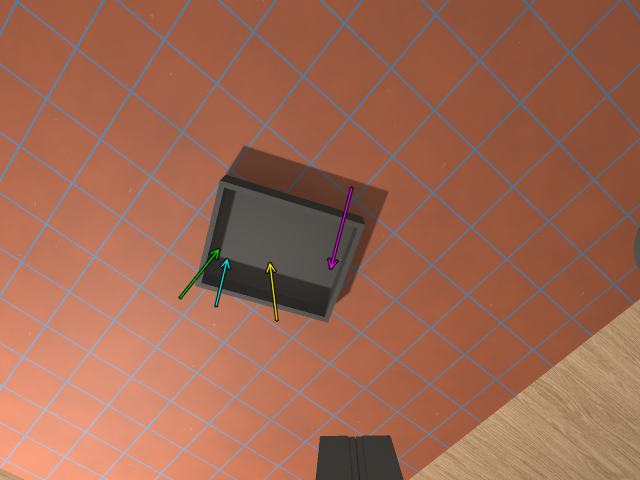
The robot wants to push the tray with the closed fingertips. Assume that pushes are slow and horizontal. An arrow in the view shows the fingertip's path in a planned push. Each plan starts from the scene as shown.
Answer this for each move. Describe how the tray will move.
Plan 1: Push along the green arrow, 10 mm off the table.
It slides, and turns clockwise by about 25° (seen from above).
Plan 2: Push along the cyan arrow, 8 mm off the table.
It slides, and turns clockwise by about 20° (seen from above).
